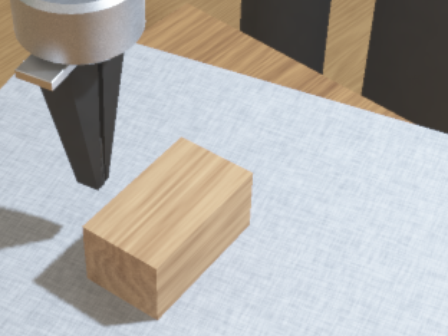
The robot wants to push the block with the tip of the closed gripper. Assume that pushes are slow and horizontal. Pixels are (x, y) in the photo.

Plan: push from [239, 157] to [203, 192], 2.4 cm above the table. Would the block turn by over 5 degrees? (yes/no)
no
